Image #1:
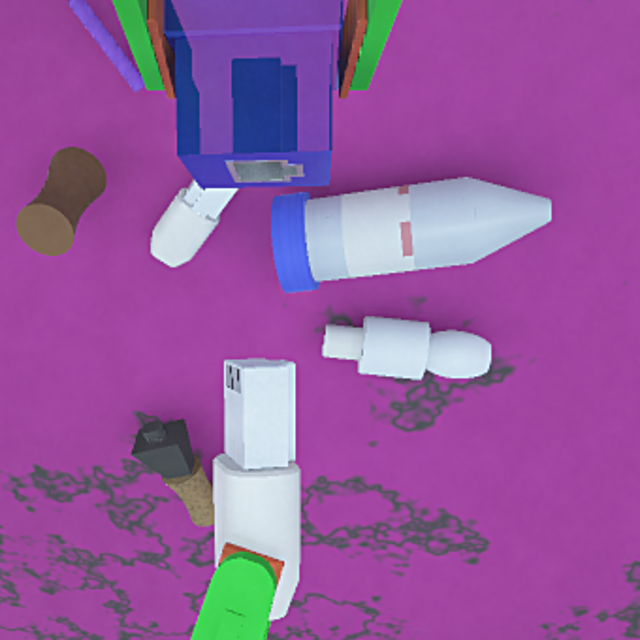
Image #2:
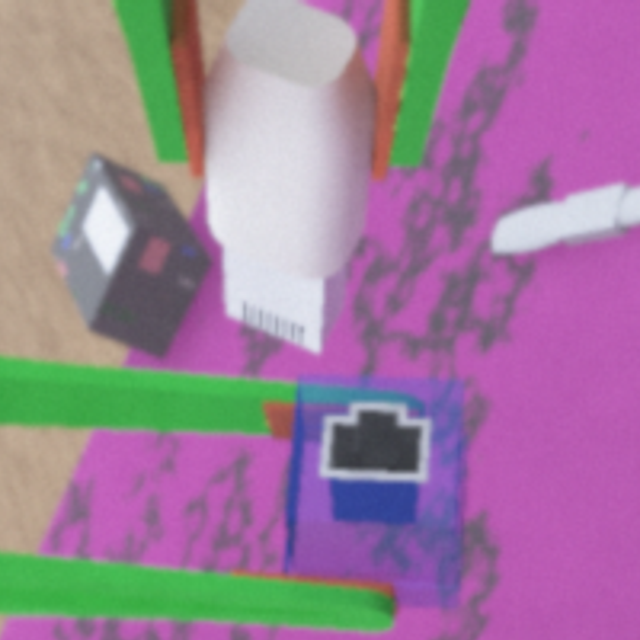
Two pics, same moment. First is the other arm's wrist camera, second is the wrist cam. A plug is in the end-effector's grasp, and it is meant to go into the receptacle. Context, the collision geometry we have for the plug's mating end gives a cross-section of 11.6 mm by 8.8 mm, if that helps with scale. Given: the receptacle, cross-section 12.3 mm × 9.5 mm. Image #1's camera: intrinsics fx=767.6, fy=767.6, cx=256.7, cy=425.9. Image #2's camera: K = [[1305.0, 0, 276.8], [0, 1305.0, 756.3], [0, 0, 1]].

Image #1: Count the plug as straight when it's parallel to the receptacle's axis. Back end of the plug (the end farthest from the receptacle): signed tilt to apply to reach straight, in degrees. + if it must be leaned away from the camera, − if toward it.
-5.1°
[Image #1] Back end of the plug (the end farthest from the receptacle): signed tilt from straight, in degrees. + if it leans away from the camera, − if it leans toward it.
5.1°
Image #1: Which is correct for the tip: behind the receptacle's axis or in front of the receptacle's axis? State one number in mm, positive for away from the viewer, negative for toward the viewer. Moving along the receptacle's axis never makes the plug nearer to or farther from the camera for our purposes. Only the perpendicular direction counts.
-10
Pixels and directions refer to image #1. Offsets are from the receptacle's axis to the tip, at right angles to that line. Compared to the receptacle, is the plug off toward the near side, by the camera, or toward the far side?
Toward the near side, 10 mm.
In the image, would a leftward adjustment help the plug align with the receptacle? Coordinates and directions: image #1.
No
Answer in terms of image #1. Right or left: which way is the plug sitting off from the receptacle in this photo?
left
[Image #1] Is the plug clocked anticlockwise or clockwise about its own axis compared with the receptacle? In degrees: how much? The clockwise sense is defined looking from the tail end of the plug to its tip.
Clockwise, 20.5°
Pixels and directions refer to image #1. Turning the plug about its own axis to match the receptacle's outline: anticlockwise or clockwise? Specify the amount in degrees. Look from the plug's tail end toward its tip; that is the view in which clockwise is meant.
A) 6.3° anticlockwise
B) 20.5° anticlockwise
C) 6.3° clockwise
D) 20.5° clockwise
B
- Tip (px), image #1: [254, 362]
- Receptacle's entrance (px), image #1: [259, 171]
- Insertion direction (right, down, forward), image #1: [-0.01, -1.00, -0.09]
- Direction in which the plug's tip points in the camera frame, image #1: [-0.01, -0.98, -0.18]
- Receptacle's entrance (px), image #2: [375, 448]
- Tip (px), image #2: [285, 312]
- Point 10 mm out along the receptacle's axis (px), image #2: [374, 408]
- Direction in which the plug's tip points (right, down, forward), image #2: [-0.01, 0.28, 0.96]
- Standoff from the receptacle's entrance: 30 mm
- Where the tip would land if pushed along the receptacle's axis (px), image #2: [301, 447]
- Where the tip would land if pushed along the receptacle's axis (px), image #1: [253, 155]
